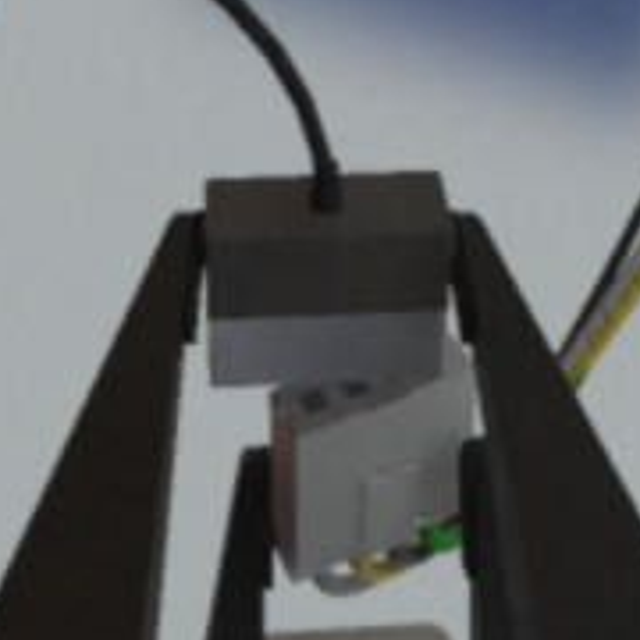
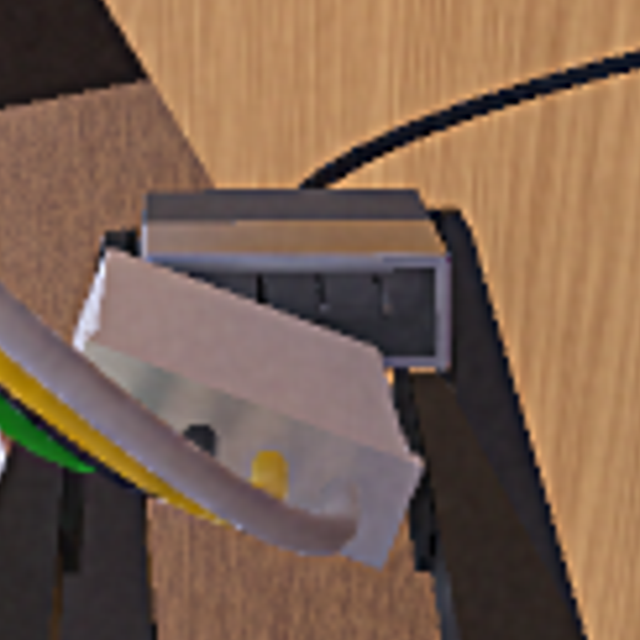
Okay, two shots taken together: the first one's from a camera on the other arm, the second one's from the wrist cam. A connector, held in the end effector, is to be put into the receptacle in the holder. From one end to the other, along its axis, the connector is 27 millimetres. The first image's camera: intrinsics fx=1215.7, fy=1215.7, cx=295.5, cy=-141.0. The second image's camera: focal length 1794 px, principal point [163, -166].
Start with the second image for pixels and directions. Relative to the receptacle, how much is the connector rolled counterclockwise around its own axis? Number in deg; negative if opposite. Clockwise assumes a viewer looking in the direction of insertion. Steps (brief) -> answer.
Across its leading end, its midline runs from [92, 287] to [361, 388]
Matched to the receptacle, that would run from [83, 339] to [371, 336]
So it's rolled about 22° clockwise
Answer: -22
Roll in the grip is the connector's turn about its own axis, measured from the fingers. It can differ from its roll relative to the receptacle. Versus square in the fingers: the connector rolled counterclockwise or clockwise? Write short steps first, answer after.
Across its leading end, its midline runs from [92, 287] to [361, 388]
Square in the fingers, that would run from [83, 339] to [371, 336]
So it's rolled about 22° clockwise
Answer: clockwise
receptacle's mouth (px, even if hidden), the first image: [324, 350]
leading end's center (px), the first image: [374, 378]
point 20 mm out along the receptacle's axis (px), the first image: [323, 459]
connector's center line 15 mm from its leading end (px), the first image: [372, 458]
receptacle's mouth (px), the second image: [295, 314]
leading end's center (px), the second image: [226, 337]
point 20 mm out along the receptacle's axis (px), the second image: [309, 393]
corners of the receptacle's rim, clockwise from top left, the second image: [153, 271], [436, 268], [436, 357], [154, 360]
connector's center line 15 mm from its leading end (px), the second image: [230, 399]
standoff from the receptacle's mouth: 4.8 mm
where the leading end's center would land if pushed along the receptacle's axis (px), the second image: [225, 320]
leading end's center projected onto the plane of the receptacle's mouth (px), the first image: [375, 351]
